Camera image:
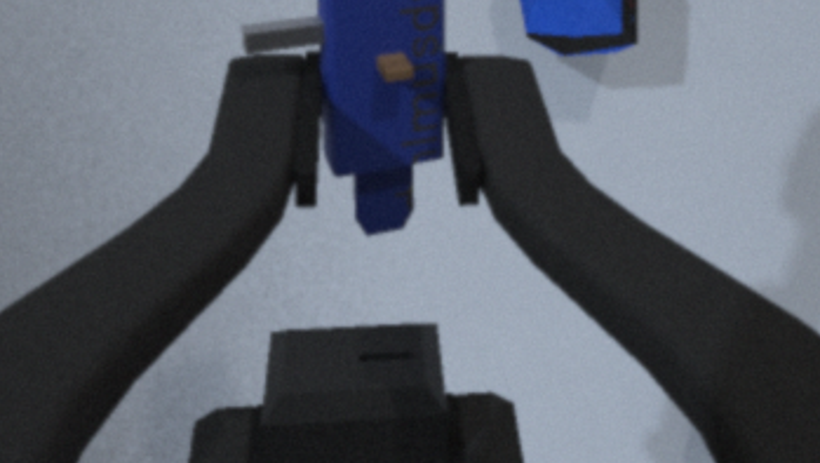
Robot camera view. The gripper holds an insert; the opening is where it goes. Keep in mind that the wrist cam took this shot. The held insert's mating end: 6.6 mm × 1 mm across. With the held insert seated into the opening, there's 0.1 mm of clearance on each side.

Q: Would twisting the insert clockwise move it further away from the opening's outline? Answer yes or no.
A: No

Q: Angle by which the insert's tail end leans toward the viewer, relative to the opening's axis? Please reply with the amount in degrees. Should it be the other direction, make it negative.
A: 0

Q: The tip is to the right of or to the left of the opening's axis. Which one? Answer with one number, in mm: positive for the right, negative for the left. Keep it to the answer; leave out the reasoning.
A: 0

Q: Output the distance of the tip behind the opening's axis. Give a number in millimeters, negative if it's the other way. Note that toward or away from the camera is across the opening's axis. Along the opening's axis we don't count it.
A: -6

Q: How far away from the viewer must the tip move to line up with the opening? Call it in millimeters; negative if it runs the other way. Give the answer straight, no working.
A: 6

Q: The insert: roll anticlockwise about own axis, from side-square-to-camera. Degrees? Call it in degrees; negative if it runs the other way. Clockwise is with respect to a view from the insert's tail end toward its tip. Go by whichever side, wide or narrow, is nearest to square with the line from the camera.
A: 15

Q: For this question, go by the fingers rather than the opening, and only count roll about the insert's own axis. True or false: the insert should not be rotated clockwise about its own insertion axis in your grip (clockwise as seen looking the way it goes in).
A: False

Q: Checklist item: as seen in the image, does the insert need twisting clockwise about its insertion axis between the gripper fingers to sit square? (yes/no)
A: Yes
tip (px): (384,230)
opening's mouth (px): (386,356)
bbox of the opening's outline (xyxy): [358, 351, 413, 361]
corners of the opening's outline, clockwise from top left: (358,354), (412,351), (413,358), (358,361)
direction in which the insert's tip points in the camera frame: [-0.01, 0.92, 0.39]
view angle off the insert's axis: 54°

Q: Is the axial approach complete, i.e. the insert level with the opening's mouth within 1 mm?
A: no
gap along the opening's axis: 23 mm
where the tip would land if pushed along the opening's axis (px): (387,390)
